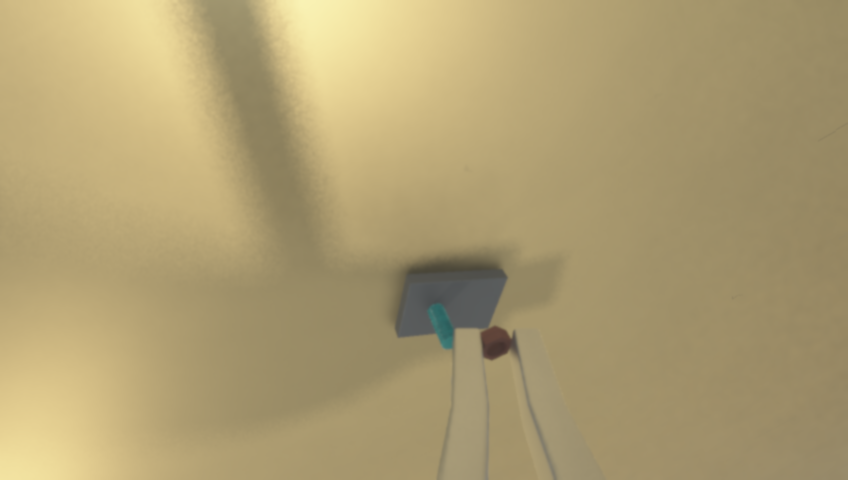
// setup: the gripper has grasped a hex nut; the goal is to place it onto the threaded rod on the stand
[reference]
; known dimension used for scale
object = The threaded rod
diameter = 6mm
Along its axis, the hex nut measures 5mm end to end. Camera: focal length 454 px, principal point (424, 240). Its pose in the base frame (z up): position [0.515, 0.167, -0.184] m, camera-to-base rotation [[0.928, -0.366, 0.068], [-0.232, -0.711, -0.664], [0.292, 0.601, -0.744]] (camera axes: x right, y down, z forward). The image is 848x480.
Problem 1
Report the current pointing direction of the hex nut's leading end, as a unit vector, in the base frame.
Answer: [0.00, 0.00, -1.00]

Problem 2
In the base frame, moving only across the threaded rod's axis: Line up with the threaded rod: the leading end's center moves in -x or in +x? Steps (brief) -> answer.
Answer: Move right ≈ -12.3 mm, along [1.00, 0.10, 0.00]
Move away from the camera ≈ -4.0 mm, along [0.10, -1.00, 0.00]
x: -12.3 × 1.0 + -4.0 × 0.1 = -12.7 mm
Answer: -x

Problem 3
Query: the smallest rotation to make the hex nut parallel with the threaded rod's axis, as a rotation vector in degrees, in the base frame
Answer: [0, 0, 0]

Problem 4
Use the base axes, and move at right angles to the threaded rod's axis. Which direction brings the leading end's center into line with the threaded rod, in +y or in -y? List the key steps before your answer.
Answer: Move right ≈ -12.3 mm, along [1.00, 0.10, 0.00]
Move away from the camera ≈ -4.0 mm, along [0.10, -1.00, 0.00]
y: -12.3 × 0.1 + -4.0 × -1.0 = 2.8 mm
Answer: +y

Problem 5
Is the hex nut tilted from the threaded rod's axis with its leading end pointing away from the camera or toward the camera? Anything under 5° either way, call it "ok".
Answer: ok

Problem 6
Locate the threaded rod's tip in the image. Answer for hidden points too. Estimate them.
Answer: (450, 343)

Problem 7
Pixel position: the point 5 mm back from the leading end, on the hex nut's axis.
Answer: (496, 349)

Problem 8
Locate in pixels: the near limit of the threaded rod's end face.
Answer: (447, 339)

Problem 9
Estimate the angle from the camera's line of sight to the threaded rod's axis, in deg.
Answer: 55

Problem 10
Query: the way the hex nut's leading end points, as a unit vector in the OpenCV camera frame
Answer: [-0.29, -0.60, 0.74]

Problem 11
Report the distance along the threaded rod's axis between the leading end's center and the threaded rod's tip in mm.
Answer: 1.3 mm

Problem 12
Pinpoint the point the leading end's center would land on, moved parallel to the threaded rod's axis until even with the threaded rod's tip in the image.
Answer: (488, 333)

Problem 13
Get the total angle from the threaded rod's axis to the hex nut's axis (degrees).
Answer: 0
